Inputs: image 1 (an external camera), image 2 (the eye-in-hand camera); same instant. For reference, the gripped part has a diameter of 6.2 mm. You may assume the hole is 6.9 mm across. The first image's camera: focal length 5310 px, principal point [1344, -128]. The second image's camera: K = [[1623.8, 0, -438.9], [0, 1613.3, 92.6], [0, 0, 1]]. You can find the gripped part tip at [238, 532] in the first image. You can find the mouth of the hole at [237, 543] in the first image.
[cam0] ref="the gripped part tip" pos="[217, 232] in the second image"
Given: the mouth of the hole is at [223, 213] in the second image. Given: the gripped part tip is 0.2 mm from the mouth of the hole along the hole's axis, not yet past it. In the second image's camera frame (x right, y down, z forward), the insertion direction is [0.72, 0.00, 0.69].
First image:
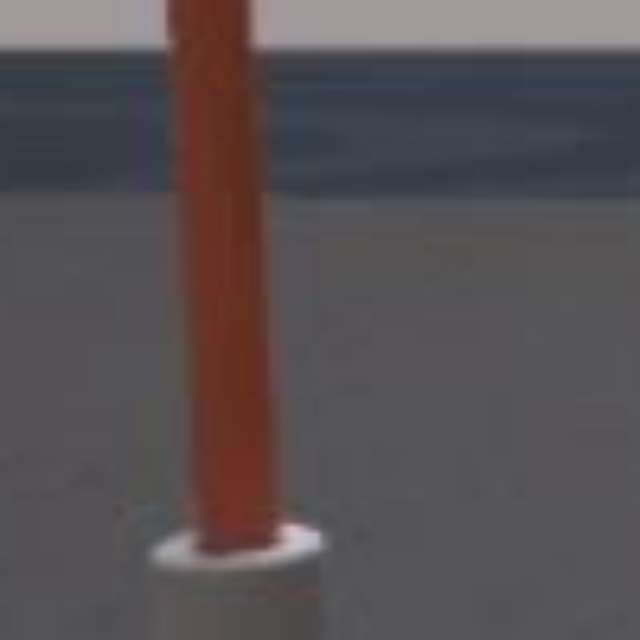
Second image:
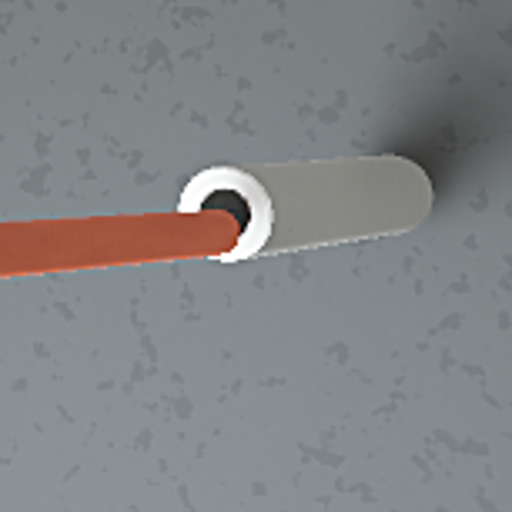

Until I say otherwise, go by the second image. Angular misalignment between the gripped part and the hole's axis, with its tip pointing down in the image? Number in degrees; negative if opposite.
1

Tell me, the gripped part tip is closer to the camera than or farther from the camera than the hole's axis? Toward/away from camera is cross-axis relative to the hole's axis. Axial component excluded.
Farther

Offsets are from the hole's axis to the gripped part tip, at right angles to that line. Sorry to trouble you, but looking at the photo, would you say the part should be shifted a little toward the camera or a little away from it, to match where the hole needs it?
toward

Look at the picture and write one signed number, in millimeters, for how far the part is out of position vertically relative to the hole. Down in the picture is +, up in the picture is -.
+2 mm

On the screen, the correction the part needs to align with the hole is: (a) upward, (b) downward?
(a) upward
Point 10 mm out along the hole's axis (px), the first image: [228, 412]
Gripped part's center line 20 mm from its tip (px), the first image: [223, 271]
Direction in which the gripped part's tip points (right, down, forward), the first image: [0.03, 0.99, 0.13]
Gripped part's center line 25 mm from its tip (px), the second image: [125, 239]
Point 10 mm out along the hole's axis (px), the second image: [189, 217]
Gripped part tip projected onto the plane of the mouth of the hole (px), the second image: [218, 232]
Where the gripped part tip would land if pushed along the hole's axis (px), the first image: [238, 535]
